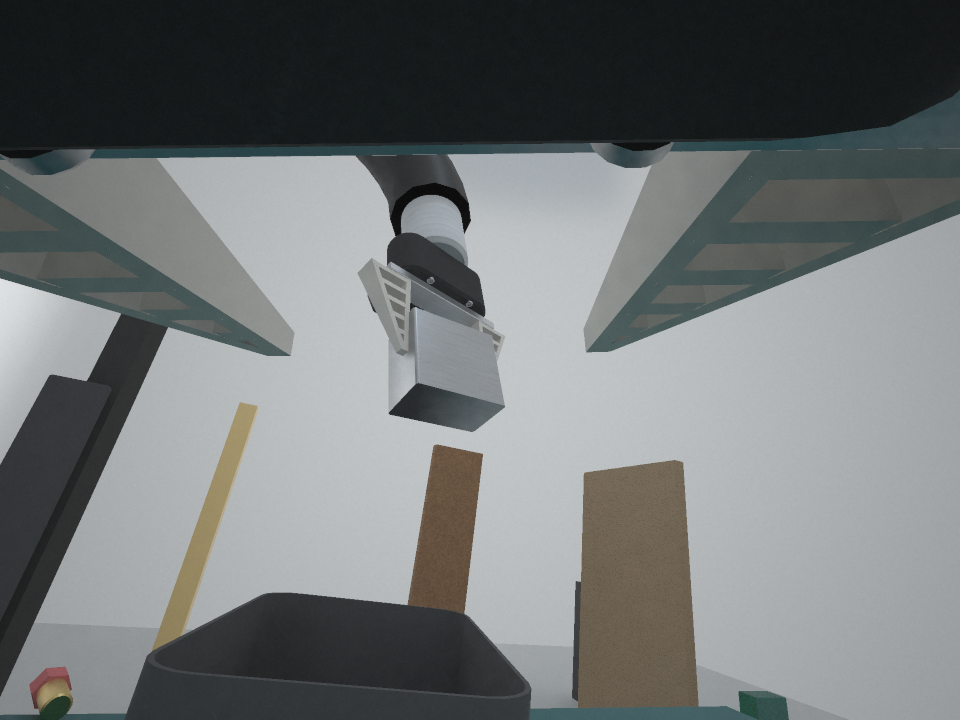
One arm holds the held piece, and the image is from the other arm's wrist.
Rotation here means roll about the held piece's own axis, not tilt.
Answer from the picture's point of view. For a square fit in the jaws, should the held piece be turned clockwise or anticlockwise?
Clockwise
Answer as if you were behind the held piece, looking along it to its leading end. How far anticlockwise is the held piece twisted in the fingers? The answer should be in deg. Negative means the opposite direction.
-10
